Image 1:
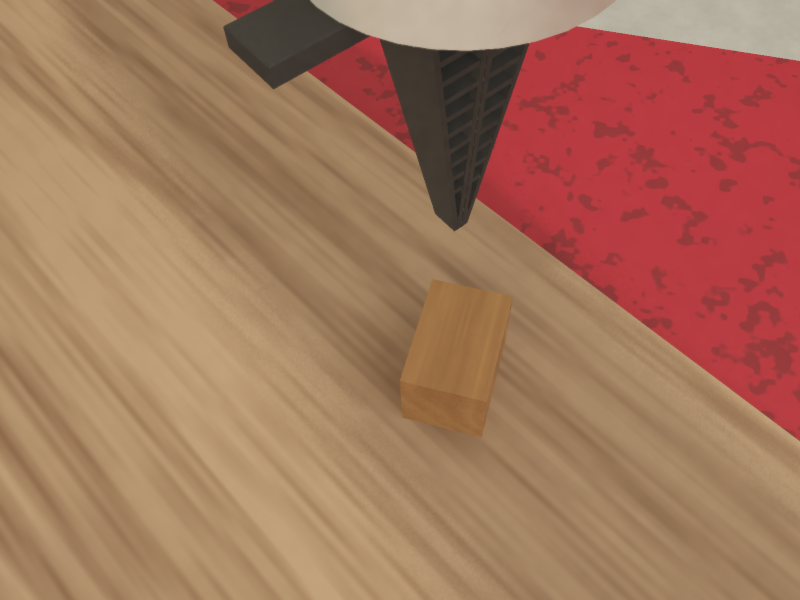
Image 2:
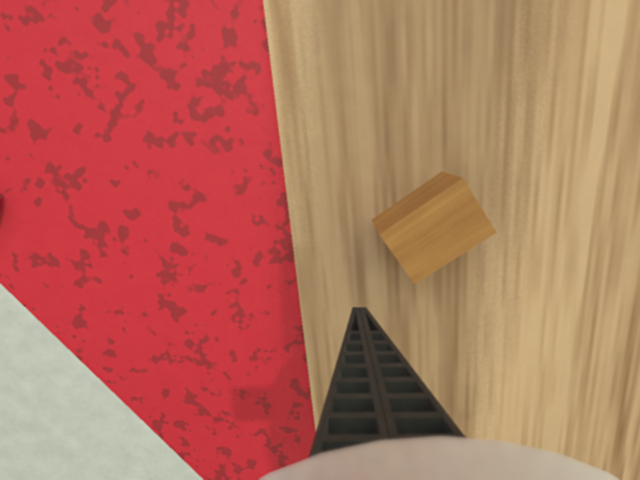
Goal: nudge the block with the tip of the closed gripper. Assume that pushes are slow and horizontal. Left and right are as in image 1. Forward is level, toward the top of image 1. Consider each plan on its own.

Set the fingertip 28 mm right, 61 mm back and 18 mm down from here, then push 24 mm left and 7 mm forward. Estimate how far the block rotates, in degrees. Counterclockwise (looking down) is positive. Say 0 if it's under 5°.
-30

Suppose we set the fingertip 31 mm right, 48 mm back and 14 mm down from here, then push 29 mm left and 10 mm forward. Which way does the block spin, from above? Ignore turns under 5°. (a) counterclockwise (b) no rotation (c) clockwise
a

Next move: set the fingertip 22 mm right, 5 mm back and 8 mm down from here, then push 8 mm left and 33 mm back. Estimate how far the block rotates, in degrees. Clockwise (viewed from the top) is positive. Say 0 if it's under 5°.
23
